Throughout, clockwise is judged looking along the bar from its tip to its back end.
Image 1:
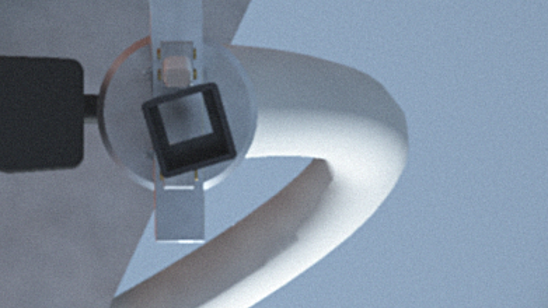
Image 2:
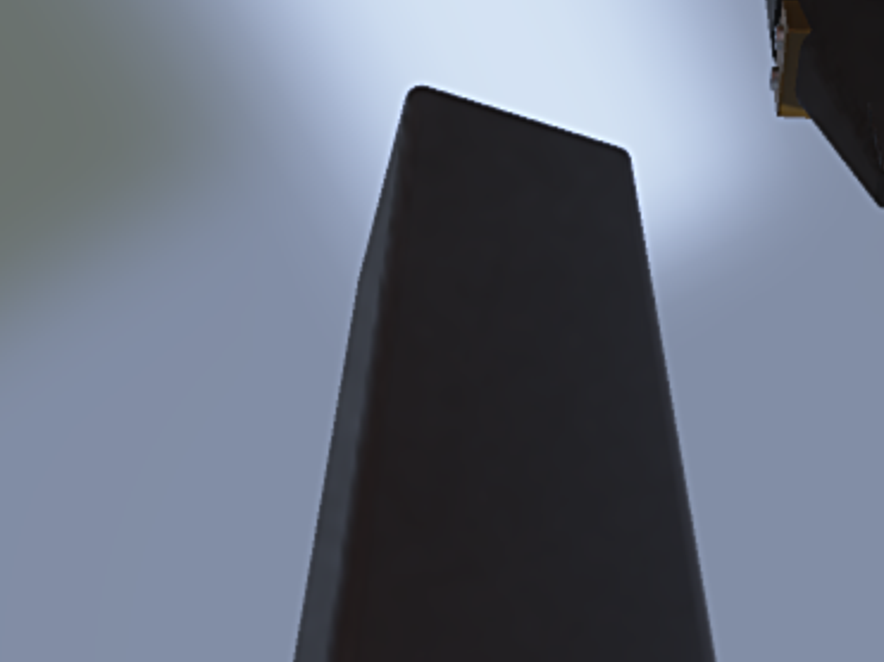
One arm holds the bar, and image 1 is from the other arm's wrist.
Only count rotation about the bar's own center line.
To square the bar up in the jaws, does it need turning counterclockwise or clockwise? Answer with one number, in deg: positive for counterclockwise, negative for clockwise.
-16
